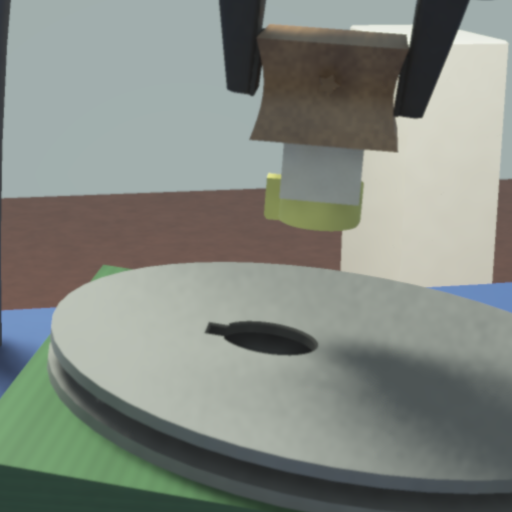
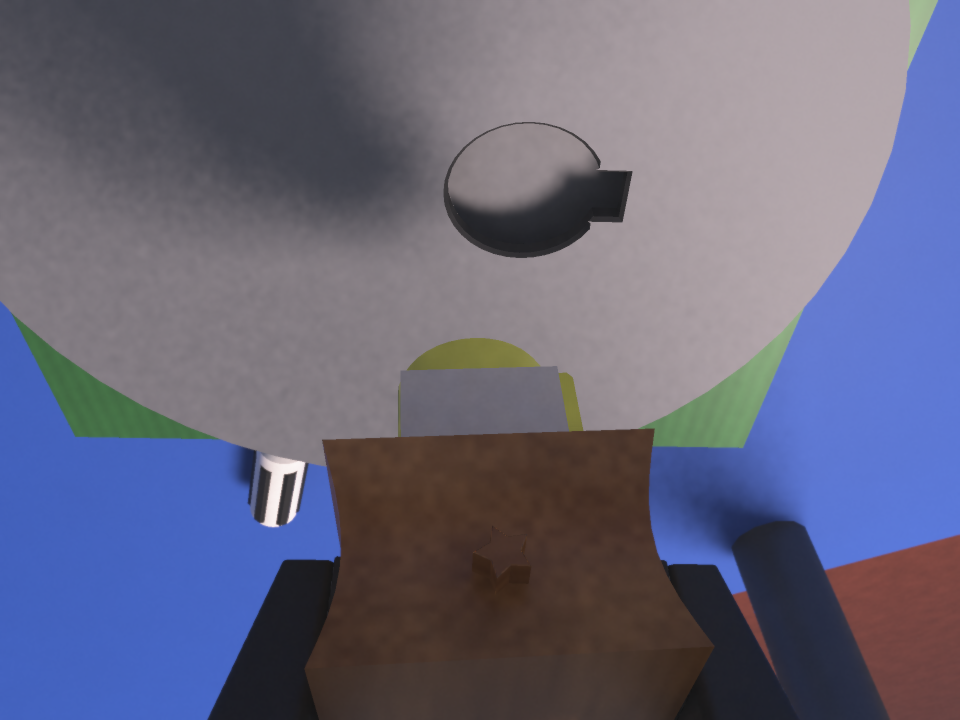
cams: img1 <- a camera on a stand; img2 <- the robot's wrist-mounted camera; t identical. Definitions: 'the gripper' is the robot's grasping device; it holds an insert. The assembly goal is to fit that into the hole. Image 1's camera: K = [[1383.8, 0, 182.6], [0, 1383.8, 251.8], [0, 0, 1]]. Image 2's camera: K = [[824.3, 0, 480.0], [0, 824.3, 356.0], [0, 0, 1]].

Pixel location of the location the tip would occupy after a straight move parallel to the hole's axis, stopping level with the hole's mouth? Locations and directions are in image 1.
(302, 327)
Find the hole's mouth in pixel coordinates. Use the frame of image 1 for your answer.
(268, 337)
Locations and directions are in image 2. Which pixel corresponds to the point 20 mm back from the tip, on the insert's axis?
(482, 505)
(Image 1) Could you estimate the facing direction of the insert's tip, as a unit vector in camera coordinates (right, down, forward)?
[-0.06, 0.96, 0.26]
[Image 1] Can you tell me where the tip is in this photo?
(318, 221)
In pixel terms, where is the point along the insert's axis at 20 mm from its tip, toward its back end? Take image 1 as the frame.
(325, 145)
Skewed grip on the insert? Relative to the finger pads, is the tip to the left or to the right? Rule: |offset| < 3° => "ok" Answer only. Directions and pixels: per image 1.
Right
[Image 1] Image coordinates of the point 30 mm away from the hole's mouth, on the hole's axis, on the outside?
(285, 225)
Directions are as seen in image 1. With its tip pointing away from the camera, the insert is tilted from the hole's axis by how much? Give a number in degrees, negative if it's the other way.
0
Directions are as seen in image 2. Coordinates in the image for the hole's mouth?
(524, 194)
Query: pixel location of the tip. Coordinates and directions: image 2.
(472, 387)
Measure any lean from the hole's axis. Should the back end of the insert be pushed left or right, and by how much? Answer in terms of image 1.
Right, 4°
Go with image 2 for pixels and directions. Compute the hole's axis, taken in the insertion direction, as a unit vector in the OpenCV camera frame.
[-0.01, -0.72, 0.69]
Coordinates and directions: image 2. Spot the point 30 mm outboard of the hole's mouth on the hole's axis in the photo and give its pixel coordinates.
(534, 328)
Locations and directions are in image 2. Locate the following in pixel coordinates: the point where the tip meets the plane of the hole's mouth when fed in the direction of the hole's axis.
(472, 257)
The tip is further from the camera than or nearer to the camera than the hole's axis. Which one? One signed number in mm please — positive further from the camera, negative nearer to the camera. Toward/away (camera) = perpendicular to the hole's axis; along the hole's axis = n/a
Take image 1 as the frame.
+12.7
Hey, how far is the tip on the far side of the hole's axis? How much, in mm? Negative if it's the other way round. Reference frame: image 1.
+12.7
